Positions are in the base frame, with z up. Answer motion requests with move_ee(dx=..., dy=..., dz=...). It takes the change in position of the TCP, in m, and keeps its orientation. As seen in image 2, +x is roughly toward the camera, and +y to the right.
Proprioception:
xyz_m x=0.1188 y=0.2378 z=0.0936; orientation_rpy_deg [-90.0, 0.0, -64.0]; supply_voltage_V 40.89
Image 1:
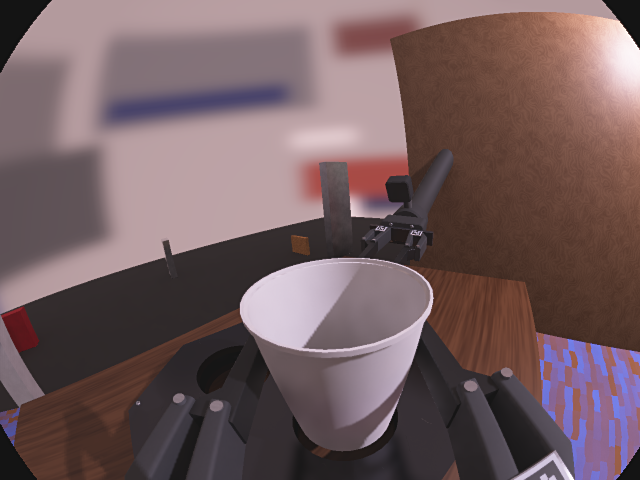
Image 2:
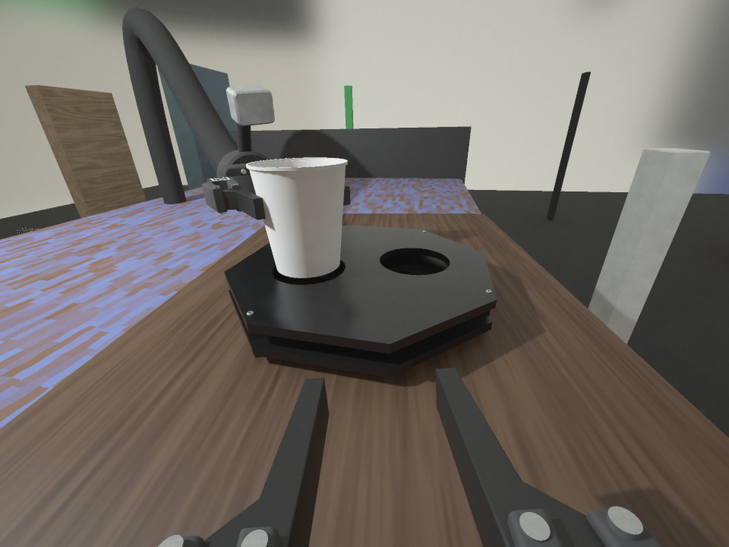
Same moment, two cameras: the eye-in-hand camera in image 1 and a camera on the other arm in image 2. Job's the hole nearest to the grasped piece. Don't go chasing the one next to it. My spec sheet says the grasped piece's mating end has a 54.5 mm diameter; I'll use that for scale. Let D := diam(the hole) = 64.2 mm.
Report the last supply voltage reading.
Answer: 40.89 V
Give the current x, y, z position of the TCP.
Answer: x=0.1188 y=0.2378 z=0.0936
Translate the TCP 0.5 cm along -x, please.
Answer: move_ee(dx=-0.0050, dy=0.0000, dz=0.0000)
